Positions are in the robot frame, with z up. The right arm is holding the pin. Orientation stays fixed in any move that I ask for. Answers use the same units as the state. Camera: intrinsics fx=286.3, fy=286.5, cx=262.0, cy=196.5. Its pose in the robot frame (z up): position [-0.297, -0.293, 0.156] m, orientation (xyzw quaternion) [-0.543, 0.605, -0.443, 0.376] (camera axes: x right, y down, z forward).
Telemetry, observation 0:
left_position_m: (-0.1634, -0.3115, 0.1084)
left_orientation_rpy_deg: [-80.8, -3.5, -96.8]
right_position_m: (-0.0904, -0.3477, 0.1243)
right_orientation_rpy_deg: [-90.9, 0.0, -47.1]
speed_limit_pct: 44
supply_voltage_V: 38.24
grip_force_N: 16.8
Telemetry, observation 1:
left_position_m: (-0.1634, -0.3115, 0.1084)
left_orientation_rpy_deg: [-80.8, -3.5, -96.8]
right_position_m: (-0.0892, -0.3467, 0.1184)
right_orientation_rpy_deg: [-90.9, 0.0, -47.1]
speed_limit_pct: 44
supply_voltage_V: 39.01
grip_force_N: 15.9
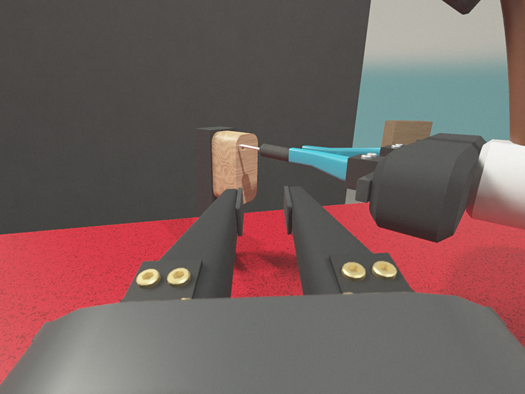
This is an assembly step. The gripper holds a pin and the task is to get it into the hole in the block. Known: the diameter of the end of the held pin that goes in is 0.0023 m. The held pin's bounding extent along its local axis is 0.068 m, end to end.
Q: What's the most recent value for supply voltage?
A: 39.01 V
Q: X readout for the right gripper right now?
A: -0.0892
